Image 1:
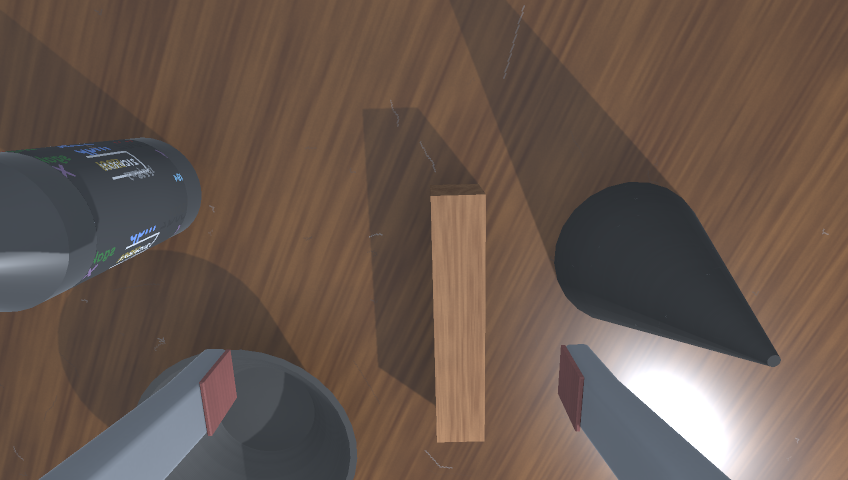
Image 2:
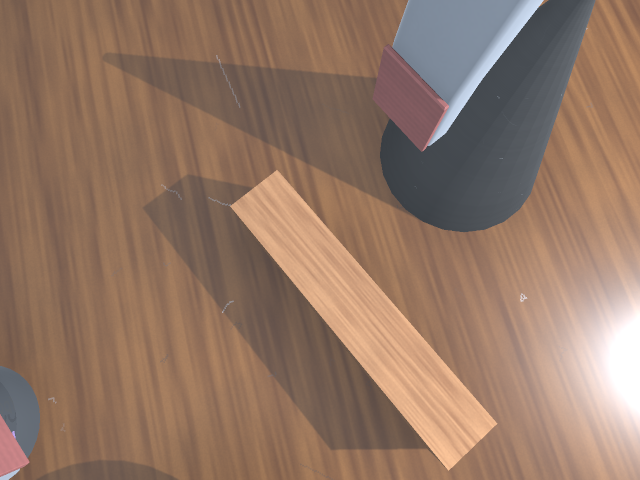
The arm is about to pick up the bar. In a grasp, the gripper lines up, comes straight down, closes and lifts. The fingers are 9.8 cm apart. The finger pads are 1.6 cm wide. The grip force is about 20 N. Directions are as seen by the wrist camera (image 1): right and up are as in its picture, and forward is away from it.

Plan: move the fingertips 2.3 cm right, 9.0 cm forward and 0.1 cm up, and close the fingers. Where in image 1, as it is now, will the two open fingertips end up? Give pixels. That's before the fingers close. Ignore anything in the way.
(354, 319) and (554, 317)

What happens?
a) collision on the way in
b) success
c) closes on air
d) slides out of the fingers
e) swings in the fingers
b
